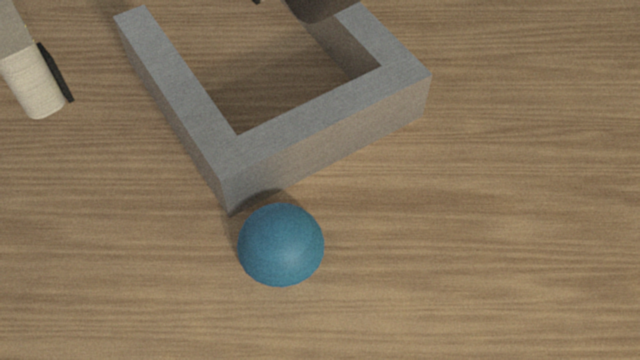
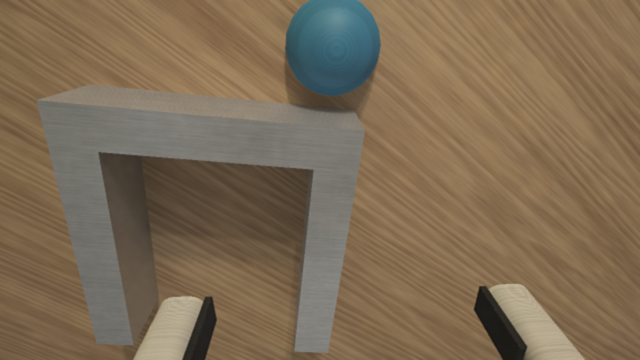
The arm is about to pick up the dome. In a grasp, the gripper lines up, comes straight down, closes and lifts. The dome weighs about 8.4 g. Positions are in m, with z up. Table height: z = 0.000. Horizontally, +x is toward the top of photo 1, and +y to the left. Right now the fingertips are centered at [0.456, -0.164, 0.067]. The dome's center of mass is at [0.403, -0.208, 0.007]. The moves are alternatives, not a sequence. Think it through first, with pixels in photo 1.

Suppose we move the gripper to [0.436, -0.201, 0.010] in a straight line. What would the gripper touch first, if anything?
Path of the gripper's tip: [165, 43] to [267, 169]
Height above the table: 0.067 m to 0.010 m
After 0.054 m, a finger hits the U-shaped solid steel block at [325, 94].
Answer: The U-shaped solid steel block

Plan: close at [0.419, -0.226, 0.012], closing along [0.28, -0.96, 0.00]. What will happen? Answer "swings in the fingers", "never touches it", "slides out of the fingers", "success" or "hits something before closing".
Open fingertips: [231, 222] and [410, 179]
Their height above the table: 0.012 m
Way in: clear.
The fingers overlap it by 0.006 m from their tips.
They meet a corner or a slope.
That's too steep for friction to hold.
Answer: slides out of the fingers
